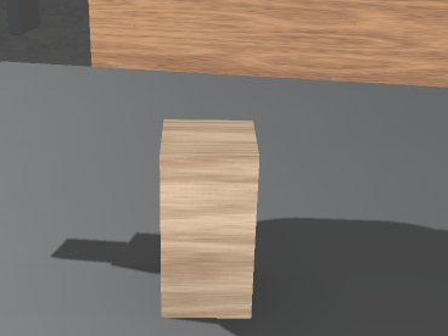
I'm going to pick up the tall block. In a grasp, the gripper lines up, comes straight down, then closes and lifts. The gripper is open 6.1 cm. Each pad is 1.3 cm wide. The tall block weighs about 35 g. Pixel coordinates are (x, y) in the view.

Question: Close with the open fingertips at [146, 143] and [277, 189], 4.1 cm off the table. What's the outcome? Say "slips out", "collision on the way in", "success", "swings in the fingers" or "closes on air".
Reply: slips out
